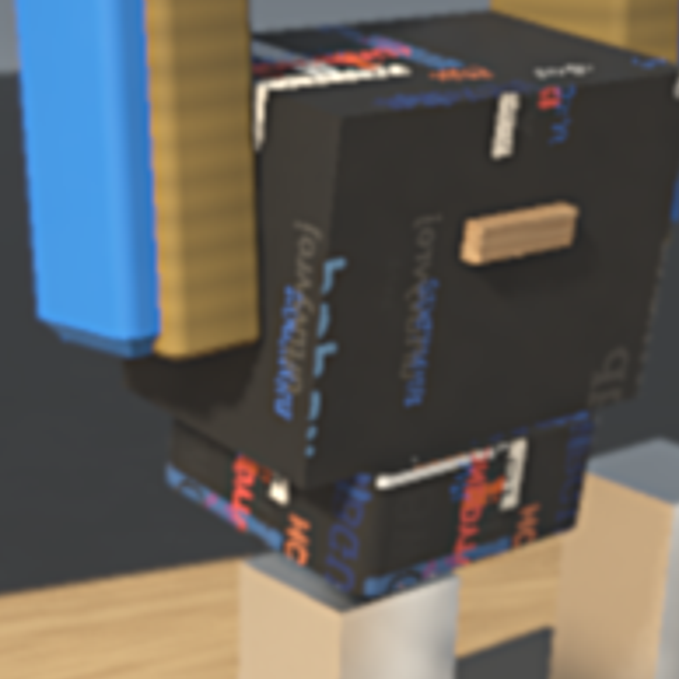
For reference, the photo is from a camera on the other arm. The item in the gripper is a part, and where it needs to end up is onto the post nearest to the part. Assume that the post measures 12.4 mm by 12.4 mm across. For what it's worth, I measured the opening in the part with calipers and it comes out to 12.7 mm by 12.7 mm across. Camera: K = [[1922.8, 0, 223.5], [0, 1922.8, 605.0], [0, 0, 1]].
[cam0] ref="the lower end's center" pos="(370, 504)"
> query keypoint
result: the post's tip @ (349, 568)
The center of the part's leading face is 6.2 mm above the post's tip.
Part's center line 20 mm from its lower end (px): (401, 255)
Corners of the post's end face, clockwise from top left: (240, 562), (357, 528), (460, 575), (341, 614)
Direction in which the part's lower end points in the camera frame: [-0.07, 0.88, 0.47]
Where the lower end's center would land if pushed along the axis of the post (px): (367, 577)
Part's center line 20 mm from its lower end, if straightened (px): (382, 249)
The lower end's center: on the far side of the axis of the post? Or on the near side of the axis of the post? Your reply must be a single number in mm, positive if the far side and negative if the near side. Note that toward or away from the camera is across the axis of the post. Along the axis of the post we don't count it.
-1
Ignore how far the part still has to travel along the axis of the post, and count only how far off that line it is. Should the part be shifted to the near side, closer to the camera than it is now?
No
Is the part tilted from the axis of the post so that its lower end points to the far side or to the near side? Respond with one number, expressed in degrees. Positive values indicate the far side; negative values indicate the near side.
4
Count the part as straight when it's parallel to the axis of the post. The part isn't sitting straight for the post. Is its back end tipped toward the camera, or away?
Toward
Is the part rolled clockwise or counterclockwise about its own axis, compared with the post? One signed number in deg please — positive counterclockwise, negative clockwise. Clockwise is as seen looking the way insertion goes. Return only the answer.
1
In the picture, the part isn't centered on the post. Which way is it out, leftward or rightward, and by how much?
Rightward, 1 mm
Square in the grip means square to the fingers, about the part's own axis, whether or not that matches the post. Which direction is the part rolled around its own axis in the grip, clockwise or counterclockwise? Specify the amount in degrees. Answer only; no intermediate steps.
0°
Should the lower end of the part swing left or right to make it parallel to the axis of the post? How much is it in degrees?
4° right
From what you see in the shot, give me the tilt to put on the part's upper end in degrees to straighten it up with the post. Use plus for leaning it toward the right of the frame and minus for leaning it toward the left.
-4°
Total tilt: 5°
